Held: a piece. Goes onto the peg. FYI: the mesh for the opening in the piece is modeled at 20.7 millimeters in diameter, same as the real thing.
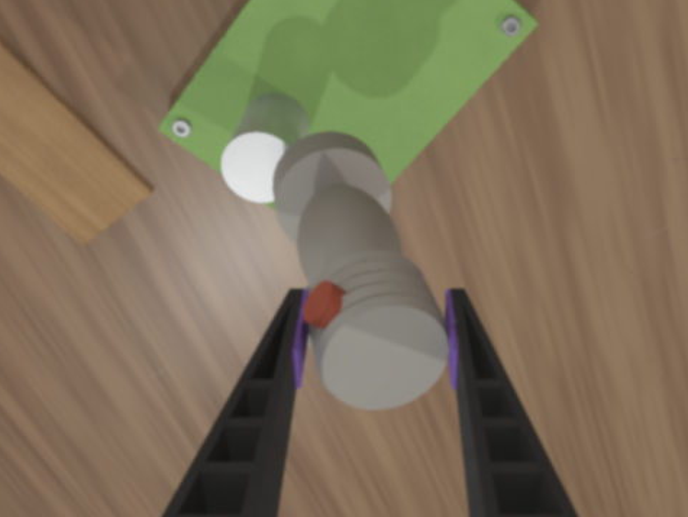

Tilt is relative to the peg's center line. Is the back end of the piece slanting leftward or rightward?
It slants rightward.
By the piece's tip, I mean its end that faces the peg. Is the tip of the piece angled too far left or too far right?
Too far left
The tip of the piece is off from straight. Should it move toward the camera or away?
toward
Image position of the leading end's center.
(327, 182)
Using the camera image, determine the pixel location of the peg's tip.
(259, 168)
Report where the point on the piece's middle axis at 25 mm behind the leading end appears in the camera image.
(343, 230)
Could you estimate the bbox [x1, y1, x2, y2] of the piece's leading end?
[271, 130, 381, 231]
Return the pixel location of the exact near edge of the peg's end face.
(268, 134)
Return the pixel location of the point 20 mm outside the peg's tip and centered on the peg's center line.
(245, 204)
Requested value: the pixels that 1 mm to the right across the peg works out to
4.0
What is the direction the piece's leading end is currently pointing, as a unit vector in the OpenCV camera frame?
[-0.21, -0.46, 0.86]
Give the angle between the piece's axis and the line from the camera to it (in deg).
26
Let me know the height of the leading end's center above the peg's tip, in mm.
4.4
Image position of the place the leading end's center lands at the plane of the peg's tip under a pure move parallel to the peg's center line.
(328, 175)
